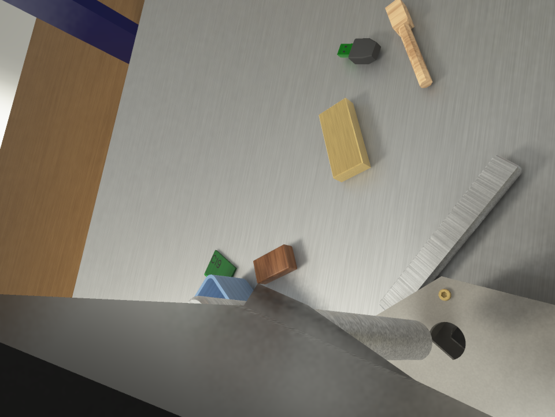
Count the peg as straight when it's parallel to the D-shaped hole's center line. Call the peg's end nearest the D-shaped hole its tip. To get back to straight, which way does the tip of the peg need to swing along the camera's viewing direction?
Away from the camera
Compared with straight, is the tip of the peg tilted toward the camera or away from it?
The tip is tilted 5° toward the camera.
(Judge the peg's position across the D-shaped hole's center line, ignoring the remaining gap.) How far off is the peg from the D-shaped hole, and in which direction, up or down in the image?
0.8 mm up
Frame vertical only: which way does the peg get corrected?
Toward the bottom
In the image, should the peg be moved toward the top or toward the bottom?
Bottom
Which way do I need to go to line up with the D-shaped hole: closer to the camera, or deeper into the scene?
Closer to the camera.
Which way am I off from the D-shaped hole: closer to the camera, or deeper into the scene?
Deeper into the scene.
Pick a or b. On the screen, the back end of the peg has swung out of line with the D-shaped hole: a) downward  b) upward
b
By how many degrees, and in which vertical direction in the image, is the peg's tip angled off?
3° down
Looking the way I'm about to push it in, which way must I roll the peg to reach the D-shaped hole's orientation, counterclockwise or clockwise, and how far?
Clockwise, 8°.
